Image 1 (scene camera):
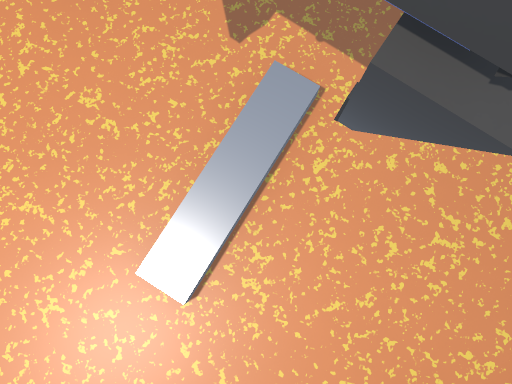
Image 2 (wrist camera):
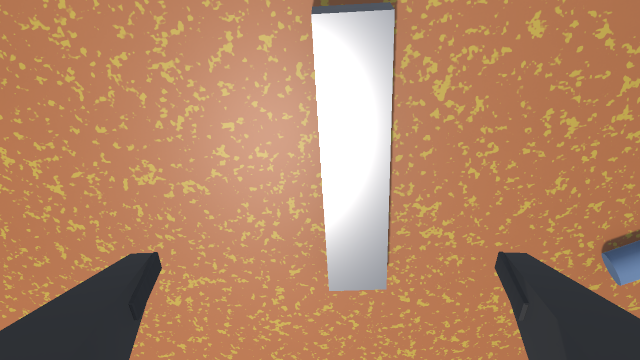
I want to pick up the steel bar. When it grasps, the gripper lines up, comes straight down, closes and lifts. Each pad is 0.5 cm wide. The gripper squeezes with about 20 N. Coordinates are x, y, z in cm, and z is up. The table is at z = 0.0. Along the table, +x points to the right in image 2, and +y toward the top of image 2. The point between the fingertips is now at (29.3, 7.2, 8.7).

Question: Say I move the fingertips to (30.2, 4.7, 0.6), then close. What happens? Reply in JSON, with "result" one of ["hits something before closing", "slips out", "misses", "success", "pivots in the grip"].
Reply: {"result": "success"}
